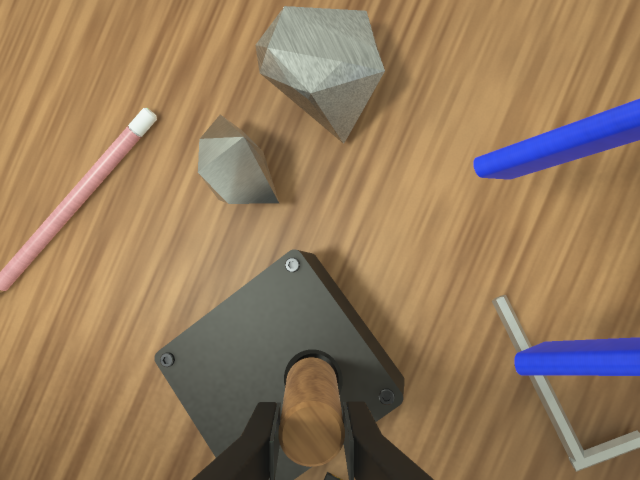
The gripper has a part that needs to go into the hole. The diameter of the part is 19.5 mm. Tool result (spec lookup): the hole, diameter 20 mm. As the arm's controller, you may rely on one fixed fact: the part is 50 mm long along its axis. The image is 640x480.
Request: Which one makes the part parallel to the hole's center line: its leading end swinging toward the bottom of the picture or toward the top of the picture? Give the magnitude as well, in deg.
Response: 6.0 degrees down
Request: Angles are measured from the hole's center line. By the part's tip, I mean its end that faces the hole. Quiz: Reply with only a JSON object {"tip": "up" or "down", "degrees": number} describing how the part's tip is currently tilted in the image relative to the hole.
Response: {"tip": "up", "degrees": 6.0}
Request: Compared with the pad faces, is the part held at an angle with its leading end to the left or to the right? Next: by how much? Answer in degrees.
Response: 0.0 degrees
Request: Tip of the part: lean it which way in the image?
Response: Right
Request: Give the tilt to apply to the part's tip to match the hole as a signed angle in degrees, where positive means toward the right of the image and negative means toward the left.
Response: +11.3°
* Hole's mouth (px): (312, 379)
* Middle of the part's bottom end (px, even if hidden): (311, 381)
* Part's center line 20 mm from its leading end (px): (311, 399)
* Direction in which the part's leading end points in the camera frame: [-0.02, -0.03, 1.00]
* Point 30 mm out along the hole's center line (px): (295, 397)
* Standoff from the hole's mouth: 3.5 mm
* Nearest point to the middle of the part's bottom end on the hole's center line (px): (311, 381)
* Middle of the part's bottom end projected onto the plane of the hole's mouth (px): (313, 379)
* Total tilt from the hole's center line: 12.8 degrees
